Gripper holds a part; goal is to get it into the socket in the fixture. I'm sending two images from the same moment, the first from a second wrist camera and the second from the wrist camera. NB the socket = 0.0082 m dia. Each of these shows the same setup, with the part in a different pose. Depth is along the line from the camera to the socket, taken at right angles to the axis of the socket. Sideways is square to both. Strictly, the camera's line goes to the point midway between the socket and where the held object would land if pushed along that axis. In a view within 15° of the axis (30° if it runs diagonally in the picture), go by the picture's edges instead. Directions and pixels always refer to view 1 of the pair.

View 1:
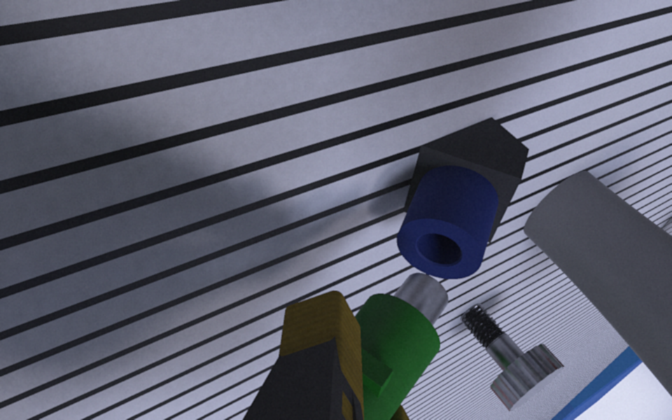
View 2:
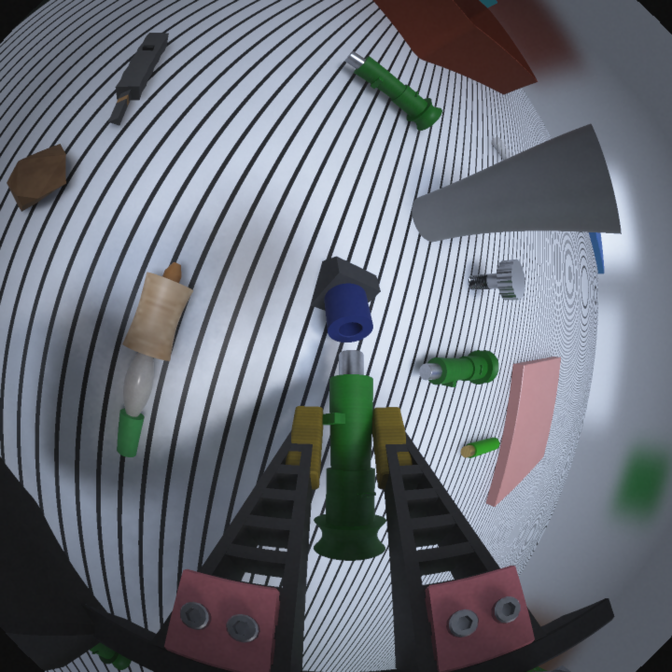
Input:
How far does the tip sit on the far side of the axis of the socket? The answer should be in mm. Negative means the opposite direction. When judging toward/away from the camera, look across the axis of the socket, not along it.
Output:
-2
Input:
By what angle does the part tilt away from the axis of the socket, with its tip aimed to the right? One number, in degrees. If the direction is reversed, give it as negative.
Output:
+14
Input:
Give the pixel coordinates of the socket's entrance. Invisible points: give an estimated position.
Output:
[438, 250]
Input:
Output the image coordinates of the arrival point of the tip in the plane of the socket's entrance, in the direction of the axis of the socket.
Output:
[443, 245]
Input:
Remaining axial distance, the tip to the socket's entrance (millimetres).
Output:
10 mm

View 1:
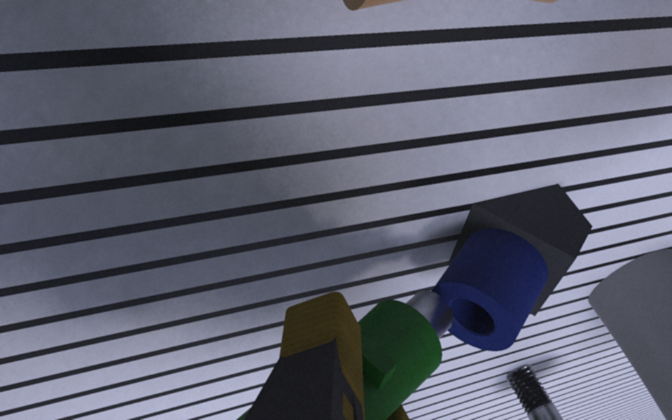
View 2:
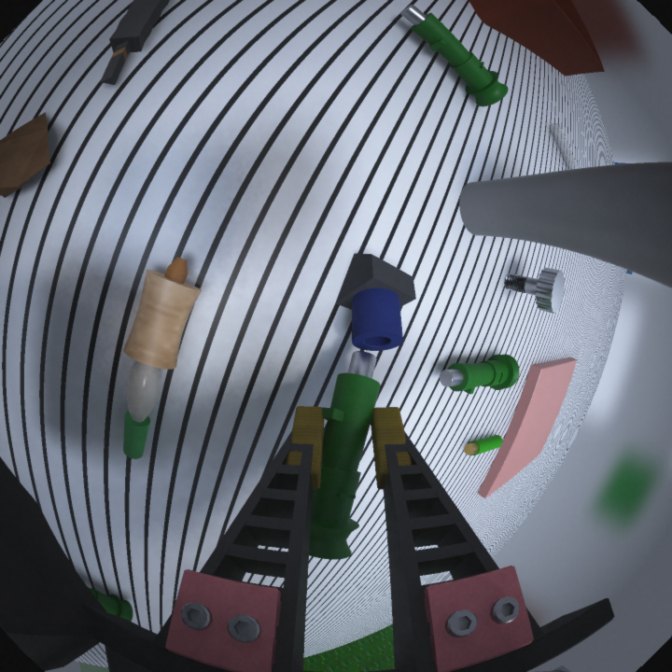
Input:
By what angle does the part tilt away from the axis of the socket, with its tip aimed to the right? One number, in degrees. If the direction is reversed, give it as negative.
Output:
+8
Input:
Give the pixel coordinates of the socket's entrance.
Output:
[470, 317]
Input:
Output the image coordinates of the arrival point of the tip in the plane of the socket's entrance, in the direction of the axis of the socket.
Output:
[441, 298]
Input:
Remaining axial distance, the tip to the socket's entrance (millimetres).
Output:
3 mm

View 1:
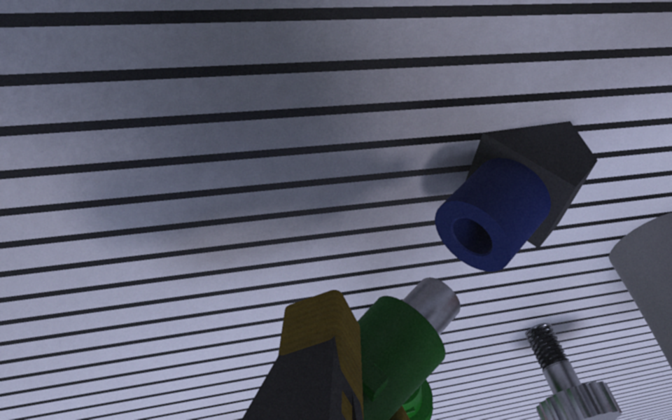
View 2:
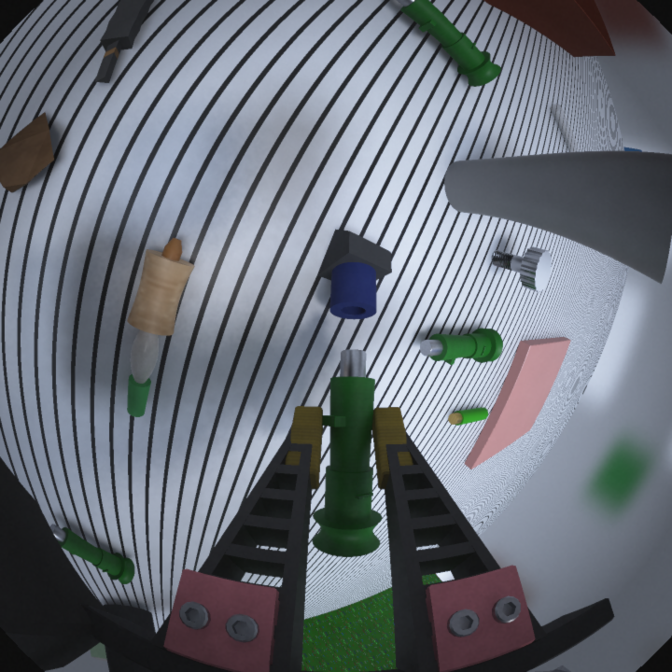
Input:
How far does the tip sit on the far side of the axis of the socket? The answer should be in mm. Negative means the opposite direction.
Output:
-3
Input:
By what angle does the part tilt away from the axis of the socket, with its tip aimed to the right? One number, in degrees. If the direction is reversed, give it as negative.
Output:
+1
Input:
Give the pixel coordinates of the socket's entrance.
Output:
[471, 237]
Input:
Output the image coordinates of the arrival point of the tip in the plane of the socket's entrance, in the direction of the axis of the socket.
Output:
[489, 240]
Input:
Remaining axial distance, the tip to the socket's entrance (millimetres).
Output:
15 mm

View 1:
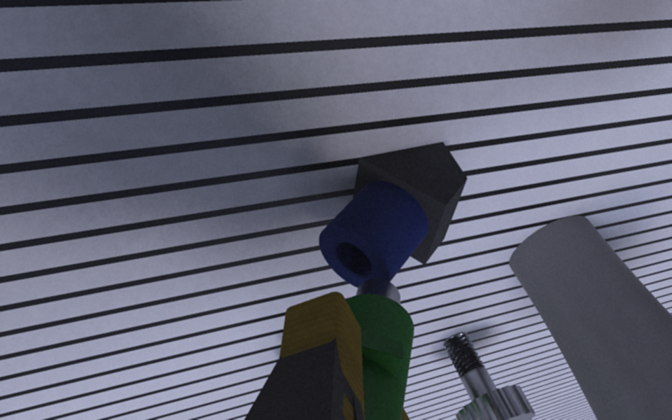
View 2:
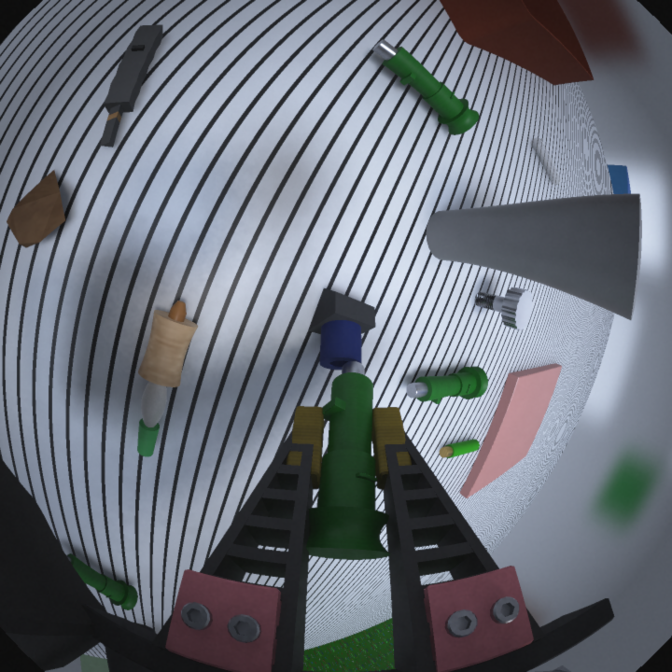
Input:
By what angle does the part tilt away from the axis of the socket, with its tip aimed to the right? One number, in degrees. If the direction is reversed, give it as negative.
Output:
-15
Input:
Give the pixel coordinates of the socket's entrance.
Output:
[352, 259]
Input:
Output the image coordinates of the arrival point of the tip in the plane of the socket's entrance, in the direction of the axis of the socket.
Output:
[389, 281]
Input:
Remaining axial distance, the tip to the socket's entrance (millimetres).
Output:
4 mm

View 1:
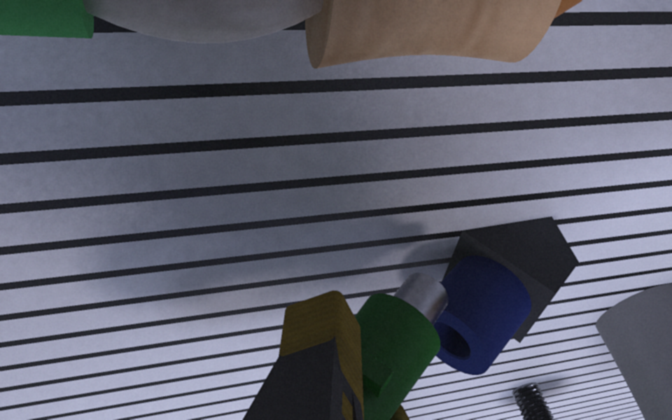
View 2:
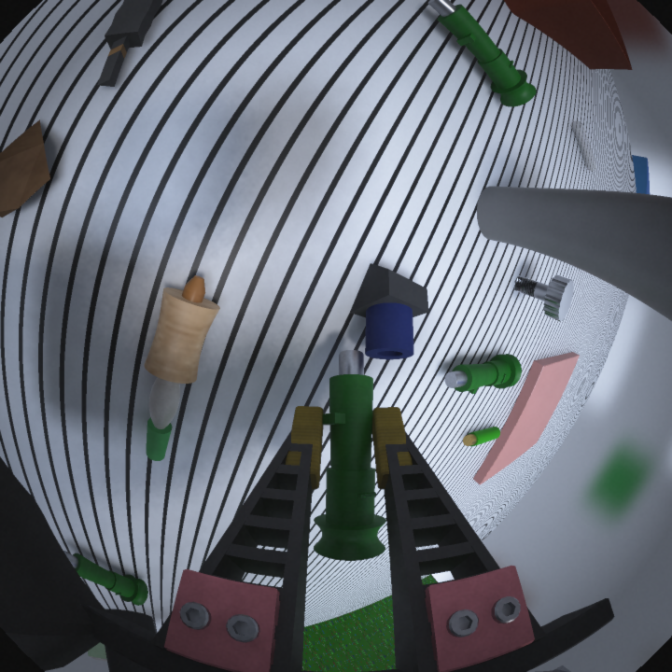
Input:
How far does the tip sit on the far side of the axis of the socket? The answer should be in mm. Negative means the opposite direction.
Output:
-9
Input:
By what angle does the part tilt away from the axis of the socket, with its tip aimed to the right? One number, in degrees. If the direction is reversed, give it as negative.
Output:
-5
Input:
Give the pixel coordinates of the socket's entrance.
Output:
[449, 340]
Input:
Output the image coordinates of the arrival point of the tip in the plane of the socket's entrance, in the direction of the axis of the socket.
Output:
[429, 287]
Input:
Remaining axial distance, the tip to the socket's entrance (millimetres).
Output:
1 mm

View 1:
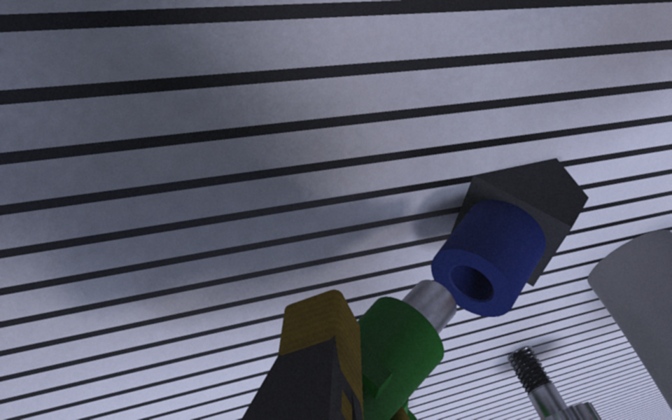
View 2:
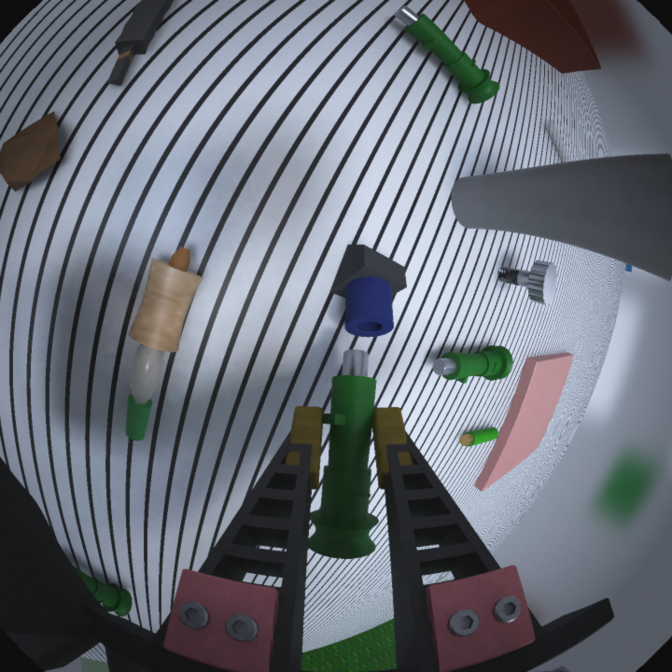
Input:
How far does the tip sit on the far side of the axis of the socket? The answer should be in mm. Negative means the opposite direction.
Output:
-3
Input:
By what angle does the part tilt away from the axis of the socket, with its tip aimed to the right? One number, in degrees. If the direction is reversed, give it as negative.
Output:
+5
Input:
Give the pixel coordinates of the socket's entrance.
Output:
[470, 284]
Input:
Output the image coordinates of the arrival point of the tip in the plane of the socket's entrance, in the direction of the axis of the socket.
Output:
[460, 264]
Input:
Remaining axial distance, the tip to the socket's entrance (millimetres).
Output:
9 mm
